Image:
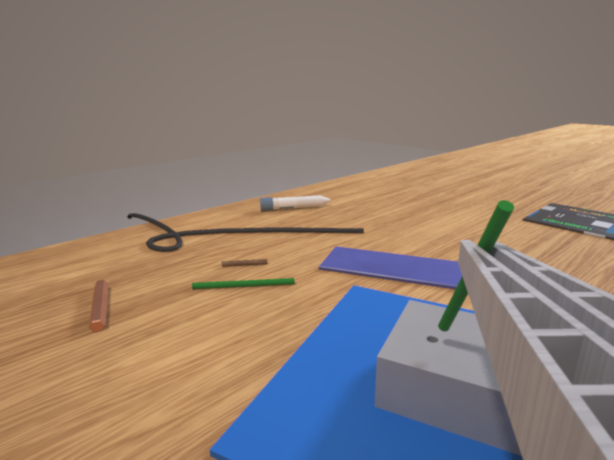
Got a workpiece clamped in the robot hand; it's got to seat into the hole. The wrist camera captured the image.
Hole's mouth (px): (432, 339)
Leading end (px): (443, 326)
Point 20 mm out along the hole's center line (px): (436, 298)
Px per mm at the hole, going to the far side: 1.3
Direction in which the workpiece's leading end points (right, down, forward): [-0.02, 0.67, 0.74]
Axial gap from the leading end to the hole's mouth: 9.7 mm

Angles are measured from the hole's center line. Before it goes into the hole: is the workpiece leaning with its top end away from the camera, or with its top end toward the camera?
toward

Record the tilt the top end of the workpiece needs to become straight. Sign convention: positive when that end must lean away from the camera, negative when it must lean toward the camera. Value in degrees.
26°

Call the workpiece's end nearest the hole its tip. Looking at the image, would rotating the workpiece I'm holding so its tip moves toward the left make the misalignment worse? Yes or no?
Yes

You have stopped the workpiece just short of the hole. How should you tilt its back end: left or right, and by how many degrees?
Left, 11°

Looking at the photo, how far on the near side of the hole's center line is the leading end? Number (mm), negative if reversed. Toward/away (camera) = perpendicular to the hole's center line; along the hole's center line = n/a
+4.3
